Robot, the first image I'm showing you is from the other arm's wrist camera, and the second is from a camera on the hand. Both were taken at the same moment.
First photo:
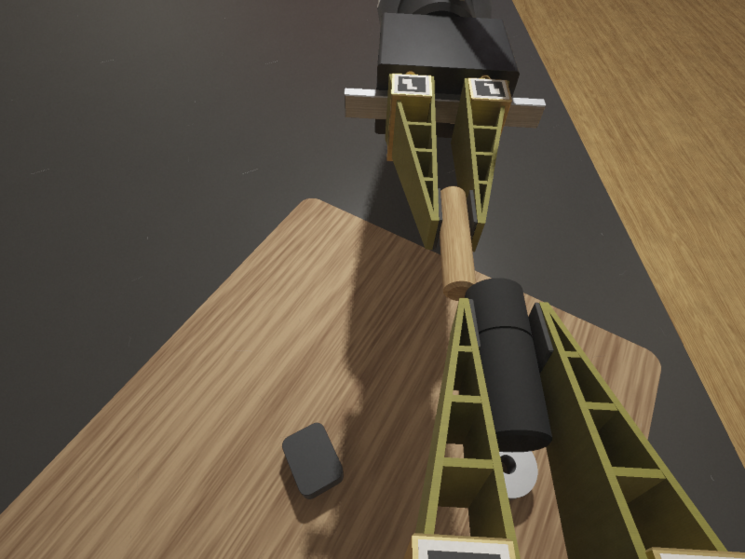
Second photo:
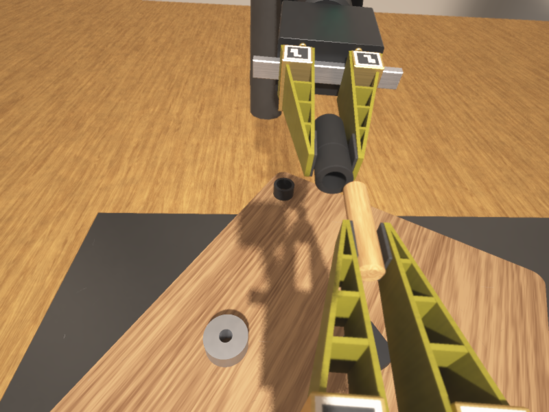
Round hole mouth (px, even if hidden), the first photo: (493, 293)
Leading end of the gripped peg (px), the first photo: (460, 293)
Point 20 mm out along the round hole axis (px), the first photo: (486, 245)
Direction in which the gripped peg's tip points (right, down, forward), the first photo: [-0.05, 0.81, -0.59]
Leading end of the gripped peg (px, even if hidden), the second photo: (354, 188)
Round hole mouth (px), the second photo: (334, 180)
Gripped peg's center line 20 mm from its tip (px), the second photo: (360, 220)
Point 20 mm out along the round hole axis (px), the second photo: (338, 212)
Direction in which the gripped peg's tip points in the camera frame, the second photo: [0.05, -0.72, 0.69]
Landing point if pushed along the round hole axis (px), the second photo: (354, 186)
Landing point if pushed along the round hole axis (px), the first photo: (460, 296)

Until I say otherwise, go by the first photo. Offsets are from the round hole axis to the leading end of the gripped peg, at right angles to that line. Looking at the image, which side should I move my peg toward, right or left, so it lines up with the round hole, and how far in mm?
Right, 10.2 mm

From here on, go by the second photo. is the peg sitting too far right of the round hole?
yes
